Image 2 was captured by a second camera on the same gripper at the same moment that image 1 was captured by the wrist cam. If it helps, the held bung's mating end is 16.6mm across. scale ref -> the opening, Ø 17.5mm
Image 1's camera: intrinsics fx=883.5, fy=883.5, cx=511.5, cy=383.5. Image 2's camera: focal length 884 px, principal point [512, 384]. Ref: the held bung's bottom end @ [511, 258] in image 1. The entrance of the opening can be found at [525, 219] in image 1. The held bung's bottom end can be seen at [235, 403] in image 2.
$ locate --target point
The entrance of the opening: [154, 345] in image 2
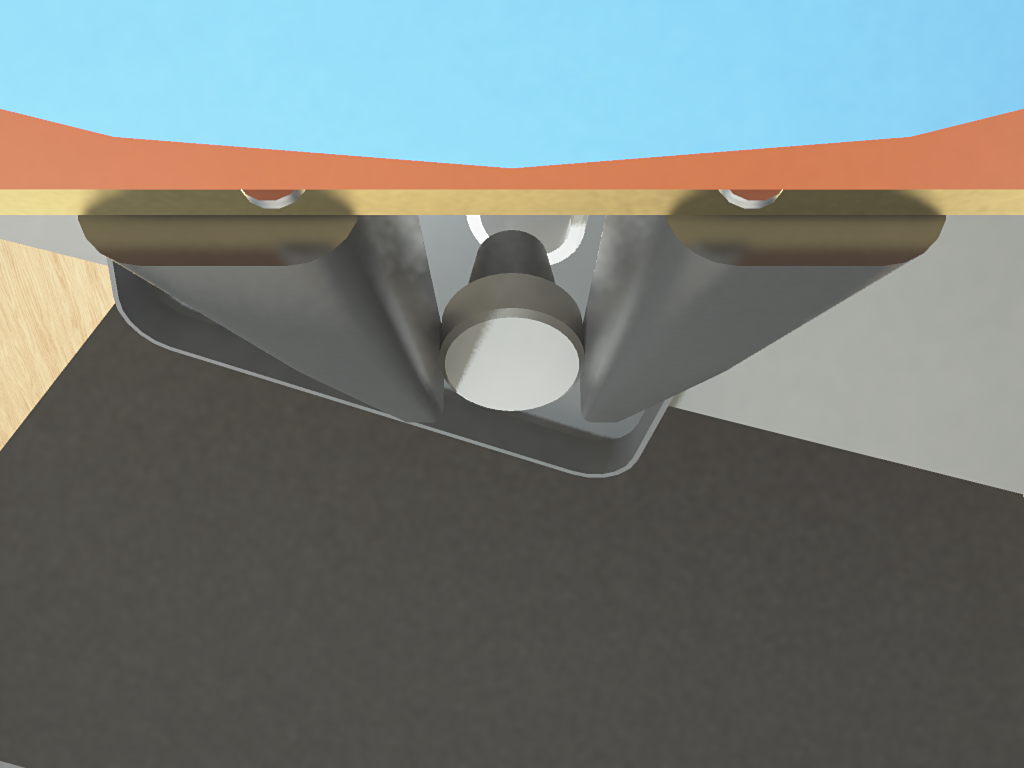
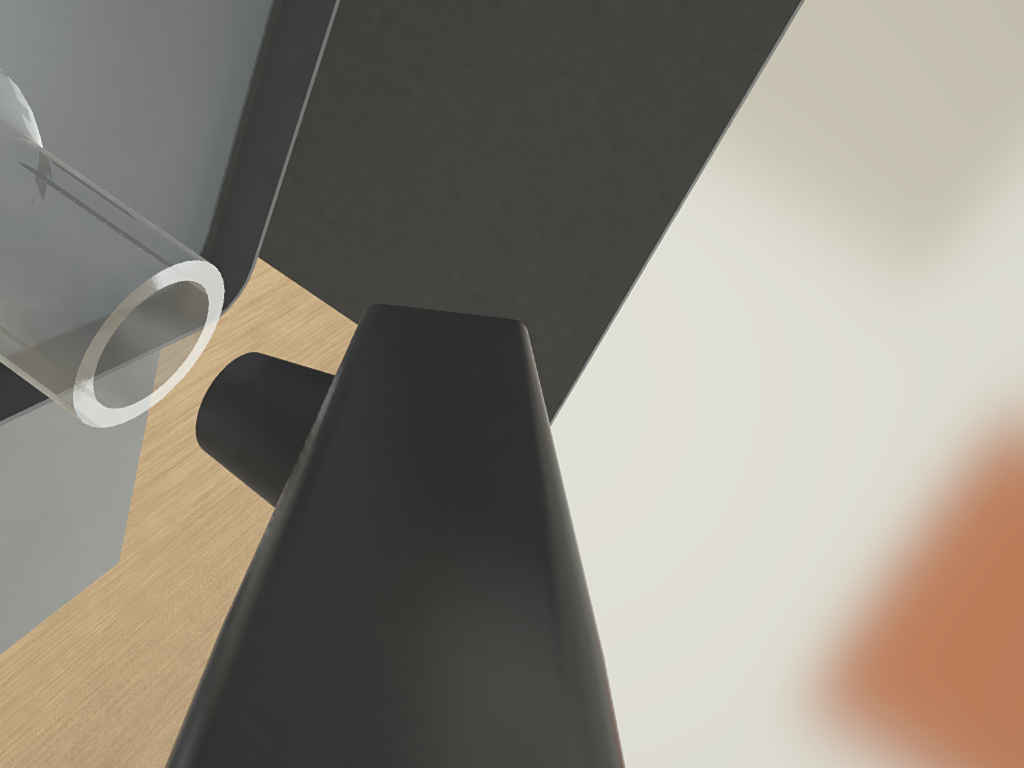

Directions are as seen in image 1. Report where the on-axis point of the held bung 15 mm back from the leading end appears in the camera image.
[511, 315]
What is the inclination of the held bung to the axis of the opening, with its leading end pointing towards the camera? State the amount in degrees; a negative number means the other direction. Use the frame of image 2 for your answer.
-10
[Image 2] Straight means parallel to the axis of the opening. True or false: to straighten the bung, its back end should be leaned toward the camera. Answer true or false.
false
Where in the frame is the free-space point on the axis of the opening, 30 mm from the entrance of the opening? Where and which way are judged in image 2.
[363, 493]
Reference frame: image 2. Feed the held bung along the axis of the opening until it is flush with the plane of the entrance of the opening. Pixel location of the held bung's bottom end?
[154, 345]
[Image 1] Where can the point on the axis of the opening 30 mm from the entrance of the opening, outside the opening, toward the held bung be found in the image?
[489, 326]
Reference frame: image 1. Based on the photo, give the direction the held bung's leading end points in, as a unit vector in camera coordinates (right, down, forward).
[0.00, -0.73, 0.68]
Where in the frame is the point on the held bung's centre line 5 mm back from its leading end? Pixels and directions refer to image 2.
[271, 421]
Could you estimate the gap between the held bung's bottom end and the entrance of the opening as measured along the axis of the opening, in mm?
12.0
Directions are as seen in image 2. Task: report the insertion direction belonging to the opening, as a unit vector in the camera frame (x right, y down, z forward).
[-0.82, -0.55, 0.13]
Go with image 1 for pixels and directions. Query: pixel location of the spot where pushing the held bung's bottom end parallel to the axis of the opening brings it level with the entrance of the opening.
[525, 219]
